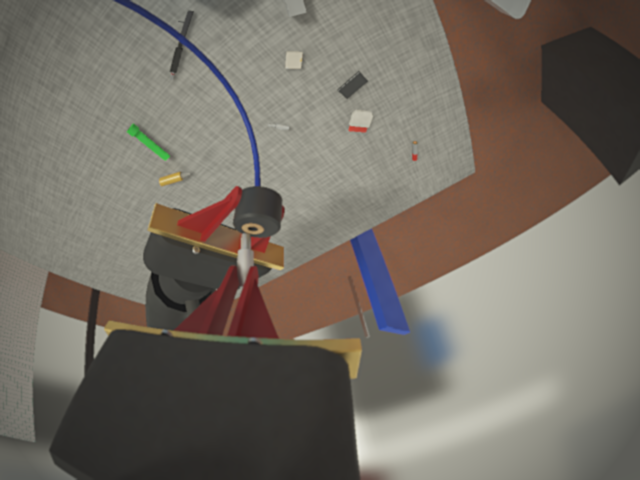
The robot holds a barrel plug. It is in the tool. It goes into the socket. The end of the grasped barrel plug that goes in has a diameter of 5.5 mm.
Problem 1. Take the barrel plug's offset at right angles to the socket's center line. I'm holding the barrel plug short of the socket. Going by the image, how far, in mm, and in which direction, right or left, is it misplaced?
3.3 mm, left
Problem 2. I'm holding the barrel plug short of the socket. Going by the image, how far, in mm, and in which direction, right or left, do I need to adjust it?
3.3 mm, right
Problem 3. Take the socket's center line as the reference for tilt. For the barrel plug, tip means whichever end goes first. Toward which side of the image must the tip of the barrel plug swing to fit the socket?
Right
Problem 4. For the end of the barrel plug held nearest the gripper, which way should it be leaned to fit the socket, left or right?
left
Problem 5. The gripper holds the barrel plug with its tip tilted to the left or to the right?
The tip is tilted to the left.
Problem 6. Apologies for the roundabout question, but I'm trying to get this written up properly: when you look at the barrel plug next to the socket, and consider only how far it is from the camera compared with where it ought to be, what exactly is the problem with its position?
It's too far from the camera
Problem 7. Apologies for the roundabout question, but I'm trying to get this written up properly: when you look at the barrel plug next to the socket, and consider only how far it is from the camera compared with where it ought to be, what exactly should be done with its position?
Move it closer to the camera
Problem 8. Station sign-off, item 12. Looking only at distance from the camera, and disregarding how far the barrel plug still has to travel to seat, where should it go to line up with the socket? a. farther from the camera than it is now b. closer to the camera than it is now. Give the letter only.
b
